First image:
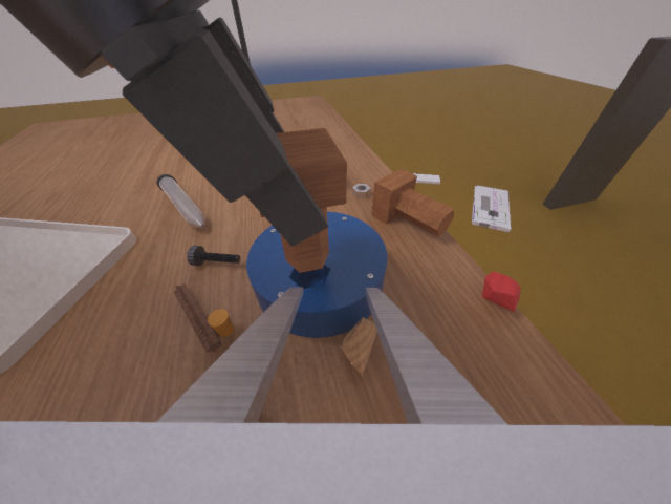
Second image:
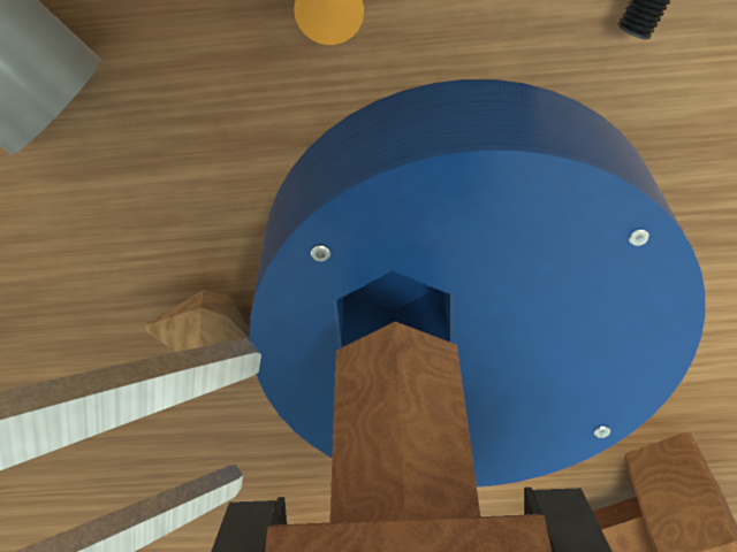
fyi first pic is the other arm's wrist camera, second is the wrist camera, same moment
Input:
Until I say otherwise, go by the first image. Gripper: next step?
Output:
It's lined up and straight, so slide it straight in.
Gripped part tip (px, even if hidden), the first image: (307, 257)
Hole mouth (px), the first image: (309, 272)
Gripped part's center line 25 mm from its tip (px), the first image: (304, 229)
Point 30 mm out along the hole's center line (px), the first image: (305, 242)
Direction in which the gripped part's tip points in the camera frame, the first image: [0.02, 0.71, 0.71]
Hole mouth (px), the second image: (394, 324)
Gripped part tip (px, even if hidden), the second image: (397, 370)
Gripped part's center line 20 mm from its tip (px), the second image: (401, 439)
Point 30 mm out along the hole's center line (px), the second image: (399, 418)
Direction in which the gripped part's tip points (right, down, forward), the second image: [-0.01, -0.62, 0.78]
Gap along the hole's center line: 15.7 mm
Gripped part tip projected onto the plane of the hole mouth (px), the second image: (395, 324)
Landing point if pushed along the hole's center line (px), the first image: (309, 272)
